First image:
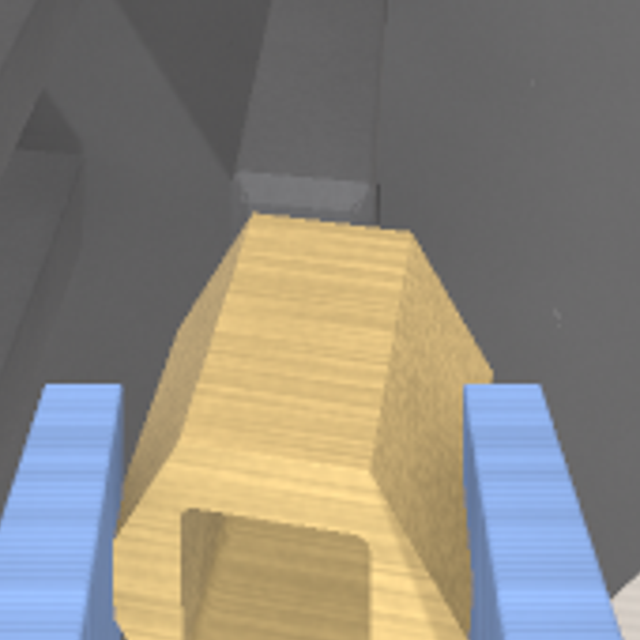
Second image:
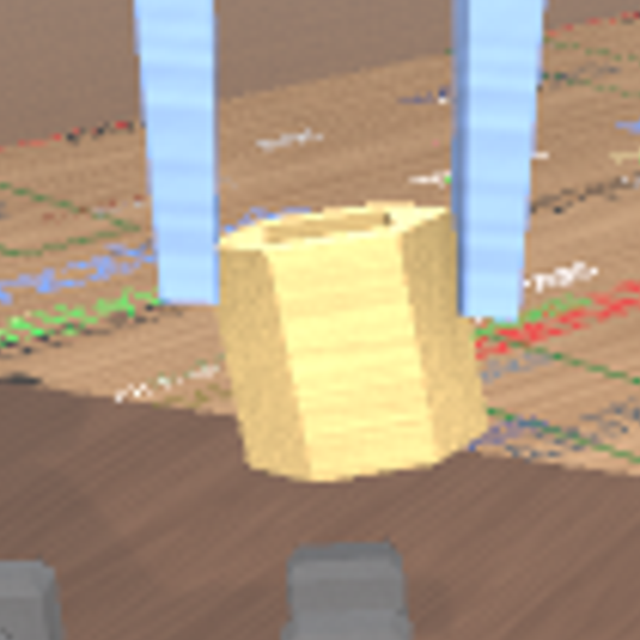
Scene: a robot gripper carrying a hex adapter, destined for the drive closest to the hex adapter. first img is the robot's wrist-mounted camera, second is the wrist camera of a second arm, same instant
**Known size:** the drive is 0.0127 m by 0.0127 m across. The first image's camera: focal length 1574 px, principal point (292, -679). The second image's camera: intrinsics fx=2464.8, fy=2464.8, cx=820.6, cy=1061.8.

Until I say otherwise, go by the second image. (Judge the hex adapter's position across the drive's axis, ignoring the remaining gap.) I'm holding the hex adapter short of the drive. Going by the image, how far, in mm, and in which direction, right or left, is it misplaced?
3.8 mm, right

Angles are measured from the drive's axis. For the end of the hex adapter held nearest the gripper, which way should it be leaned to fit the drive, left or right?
right

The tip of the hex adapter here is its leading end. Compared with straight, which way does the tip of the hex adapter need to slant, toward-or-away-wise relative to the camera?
Toward the camera

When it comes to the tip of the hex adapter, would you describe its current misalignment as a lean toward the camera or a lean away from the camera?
Away
